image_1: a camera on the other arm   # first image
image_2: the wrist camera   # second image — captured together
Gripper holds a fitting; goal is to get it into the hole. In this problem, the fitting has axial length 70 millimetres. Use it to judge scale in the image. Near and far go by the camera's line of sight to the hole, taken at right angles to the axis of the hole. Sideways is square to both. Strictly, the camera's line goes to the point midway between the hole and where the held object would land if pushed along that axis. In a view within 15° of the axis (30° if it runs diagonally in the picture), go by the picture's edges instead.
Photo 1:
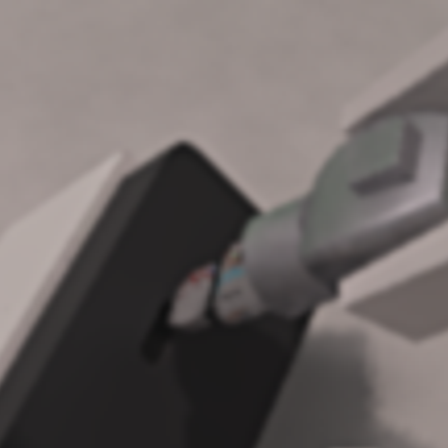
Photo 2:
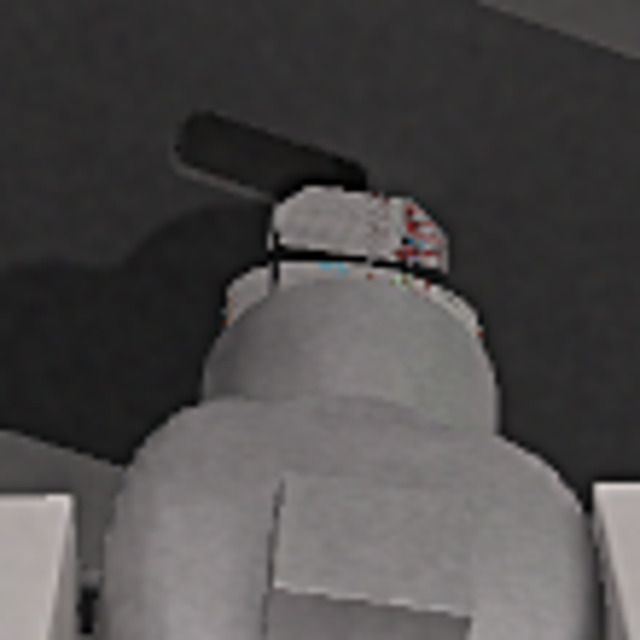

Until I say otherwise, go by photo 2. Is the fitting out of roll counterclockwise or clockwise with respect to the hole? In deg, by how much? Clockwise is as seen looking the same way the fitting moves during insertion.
11 deg counterclockwise
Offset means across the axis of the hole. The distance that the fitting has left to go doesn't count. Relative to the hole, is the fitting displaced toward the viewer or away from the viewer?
Away from the viewer
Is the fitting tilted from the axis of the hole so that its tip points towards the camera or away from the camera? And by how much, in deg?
3 deg towards
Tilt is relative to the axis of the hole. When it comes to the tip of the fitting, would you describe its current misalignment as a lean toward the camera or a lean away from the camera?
Toward
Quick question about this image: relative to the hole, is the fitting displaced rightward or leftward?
It's displaced rightward.
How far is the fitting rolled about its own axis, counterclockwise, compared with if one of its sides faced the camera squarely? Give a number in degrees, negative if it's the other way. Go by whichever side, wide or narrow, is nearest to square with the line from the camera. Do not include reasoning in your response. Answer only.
-7
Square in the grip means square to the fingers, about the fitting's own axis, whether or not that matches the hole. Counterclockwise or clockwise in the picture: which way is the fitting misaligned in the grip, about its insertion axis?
clockwise
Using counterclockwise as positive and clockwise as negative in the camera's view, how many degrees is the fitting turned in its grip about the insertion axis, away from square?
-10°
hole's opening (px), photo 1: x=162, y=332
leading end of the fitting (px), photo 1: x=178, y=307
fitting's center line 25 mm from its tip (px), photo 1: x=272, y=267
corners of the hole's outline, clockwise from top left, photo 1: x=167, y=298, x=184, y=314, x=157, y=368, x=139, y=352
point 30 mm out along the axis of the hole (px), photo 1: x=271, y=278
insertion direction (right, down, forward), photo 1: [-0.58, 0.21, 0.79]
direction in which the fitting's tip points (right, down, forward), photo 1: [-0.62, 0.18, 0.76]
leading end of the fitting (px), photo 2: x=358, y=204
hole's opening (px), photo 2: x=271, y=168
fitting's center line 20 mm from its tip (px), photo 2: x=351, y=345
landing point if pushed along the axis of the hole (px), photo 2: x=358, y=202
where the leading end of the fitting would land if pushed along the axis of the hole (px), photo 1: x=177, y=308
